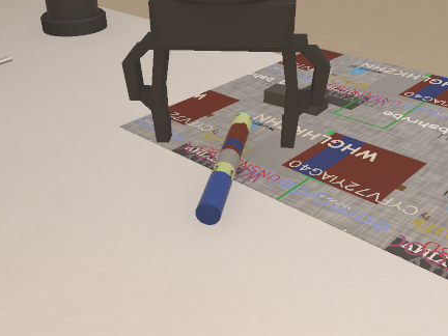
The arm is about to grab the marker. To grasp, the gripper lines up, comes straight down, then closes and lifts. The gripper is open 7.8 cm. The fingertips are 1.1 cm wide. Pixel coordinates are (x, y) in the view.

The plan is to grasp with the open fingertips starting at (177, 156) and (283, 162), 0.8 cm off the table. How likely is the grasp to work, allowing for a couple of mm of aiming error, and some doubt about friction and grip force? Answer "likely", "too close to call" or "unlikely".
too close to call
